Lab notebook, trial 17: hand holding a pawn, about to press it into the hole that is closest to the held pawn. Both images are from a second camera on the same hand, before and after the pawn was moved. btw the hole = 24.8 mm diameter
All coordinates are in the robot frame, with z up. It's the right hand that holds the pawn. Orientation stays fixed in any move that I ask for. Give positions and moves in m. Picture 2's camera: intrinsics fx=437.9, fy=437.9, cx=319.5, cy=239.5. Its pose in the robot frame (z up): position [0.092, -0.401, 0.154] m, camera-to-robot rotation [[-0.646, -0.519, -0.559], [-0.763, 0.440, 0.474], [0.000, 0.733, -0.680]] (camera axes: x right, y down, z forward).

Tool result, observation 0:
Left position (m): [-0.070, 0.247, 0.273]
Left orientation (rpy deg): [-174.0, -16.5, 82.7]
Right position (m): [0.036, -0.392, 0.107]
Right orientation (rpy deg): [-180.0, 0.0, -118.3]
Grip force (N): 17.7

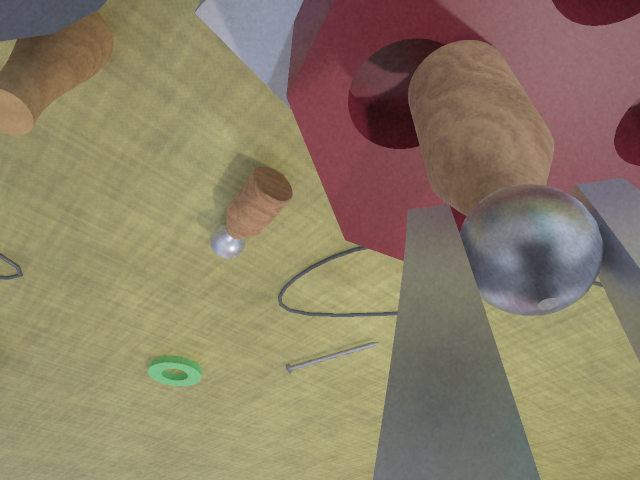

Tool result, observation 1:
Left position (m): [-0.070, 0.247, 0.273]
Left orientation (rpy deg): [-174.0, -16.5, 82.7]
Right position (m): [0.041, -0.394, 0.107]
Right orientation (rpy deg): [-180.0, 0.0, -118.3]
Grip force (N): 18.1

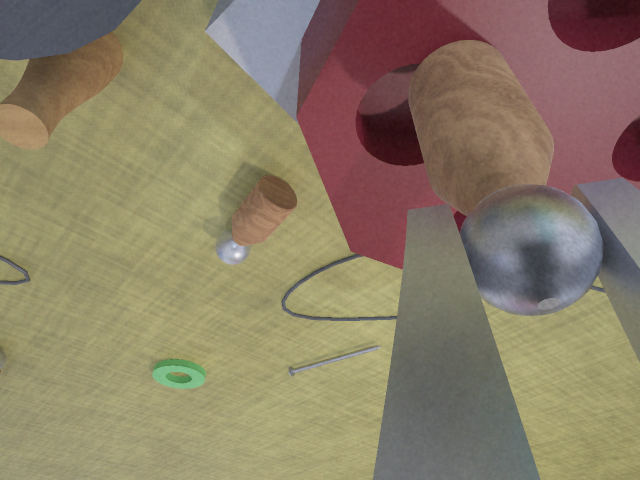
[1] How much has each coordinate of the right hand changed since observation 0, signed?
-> [0.005, -0.002, 0.000]
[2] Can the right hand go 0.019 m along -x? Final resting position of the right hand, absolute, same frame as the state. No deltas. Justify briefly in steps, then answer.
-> Now at [0.041, -0.394, 0.107]
Move by [-0.019, 0.000, 0.000]
x: 0.041 - 0.019 = 0.022
y: -0.394 + 0.000 = -0.394
z: 0.107 + 0.000 = 0.107
Answer: [0.022, -0.394, 0.107]
